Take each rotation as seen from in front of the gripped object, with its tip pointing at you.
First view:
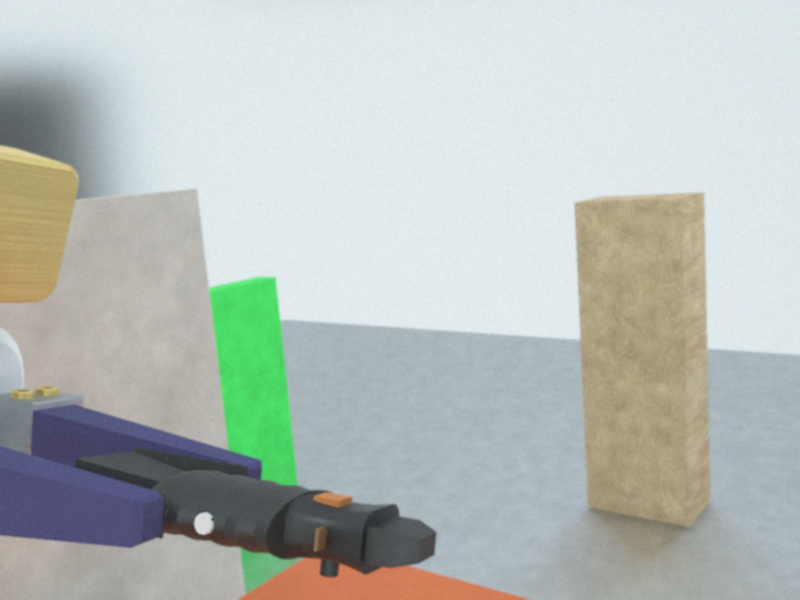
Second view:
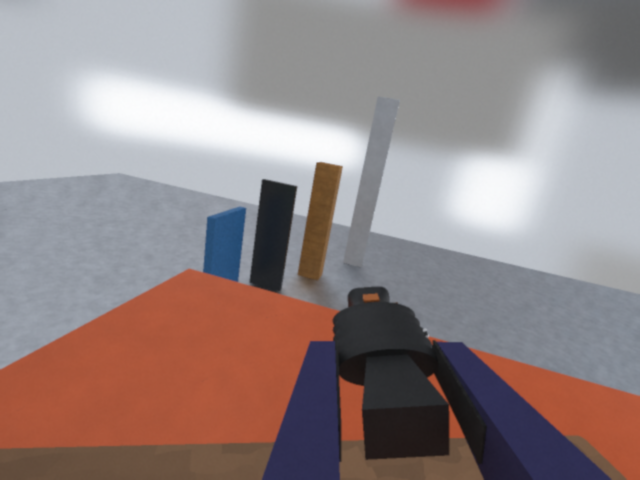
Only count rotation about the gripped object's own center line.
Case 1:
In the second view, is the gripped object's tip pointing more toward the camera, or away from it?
away
